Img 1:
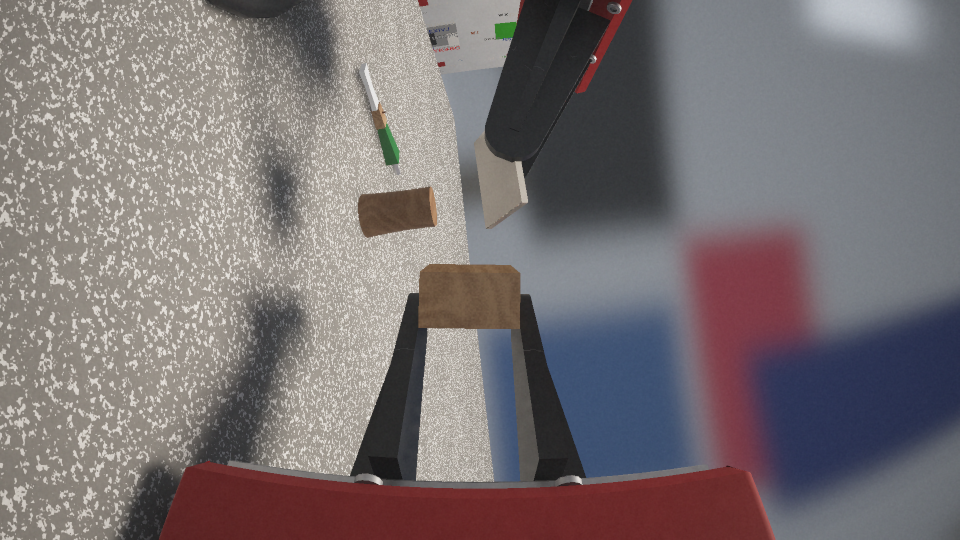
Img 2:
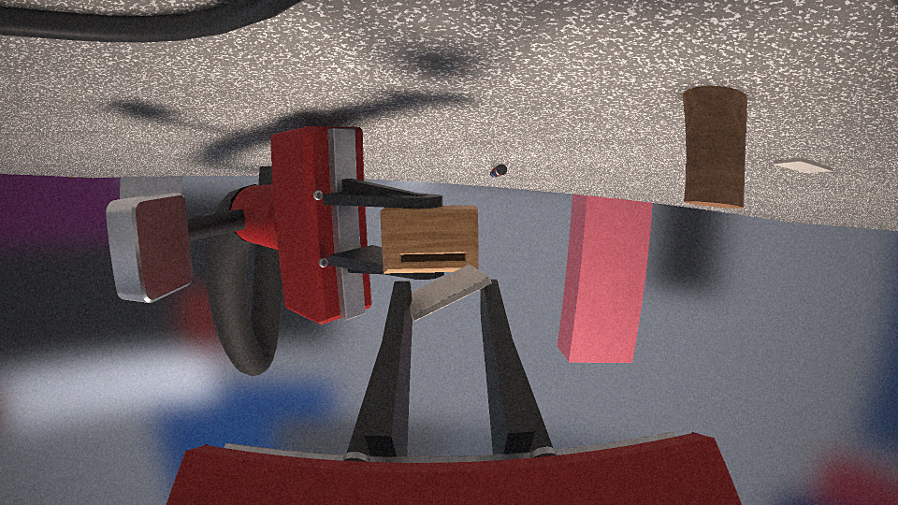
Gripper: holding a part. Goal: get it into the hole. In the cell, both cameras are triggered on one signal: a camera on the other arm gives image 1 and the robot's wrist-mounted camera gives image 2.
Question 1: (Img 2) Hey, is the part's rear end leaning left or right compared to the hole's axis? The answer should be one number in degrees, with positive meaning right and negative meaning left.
6.2
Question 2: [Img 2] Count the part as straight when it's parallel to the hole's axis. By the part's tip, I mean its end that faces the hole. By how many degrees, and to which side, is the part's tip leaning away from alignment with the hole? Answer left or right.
6.2 degrees, left
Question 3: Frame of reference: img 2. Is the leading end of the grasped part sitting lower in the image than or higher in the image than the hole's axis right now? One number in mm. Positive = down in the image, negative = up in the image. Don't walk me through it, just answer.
4.5
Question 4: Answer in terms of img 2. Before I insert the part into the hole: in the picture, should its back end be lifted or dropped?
Dropped
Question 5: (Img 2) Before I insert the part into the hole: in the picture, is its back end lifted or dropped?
Lifted
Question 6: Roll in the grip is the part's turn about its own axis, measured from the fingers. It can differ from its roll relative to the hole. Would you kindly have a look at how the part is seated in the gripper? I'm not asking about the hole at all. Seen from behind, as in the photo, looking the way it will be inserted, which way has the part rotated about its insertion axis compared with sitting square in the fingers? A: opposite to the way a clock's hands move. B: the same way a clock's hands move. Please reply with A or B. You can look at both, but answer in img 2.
A
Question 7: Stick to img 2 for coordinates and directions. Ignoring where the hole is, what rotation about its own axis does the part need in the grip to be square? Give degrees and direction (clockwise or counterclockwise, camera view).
23.9° clockwise
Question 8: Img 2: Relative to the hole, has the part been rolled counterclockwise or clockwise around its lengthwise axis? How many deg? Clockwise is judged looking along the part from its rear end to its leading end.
23.4 deg counterclockwise
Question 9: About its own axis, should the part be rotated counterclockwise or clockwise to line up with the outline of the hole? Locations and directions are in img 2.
clockwise
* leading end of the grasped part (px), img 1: (505, 216)
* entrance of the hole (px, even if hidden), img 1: (490, 271)
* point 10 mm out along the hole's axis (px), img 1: (490, 237)
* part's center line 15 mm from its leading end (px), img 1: (498, 172)
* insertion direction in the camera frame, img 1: [-0.01, 1.00, -0.09]
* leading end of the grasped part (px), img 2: (440, 281)
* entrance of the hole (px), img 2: (433, 258)
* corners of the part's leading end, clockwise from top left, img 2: (407, 293), (469, 264), (471, 269), (410, 299)
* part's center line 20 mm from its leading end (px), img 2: (446, 291)
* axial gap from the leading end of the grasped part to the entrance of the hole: 16.8 mm
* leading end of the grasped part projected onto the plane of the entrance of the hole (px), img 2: (440, 269)
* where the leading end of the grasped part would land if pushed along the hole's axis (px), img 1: (505, 272)
